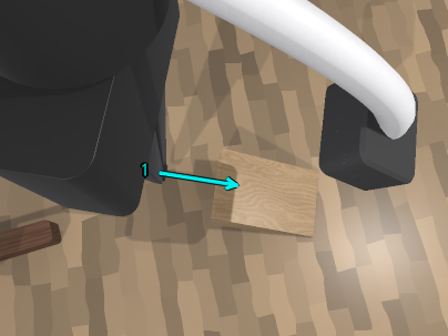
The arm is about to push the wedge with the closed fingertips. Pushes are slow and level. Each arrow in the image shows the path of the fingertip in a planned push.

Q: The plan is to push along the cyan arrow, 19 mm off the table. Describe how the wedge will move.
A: It slides along with almost no turn.
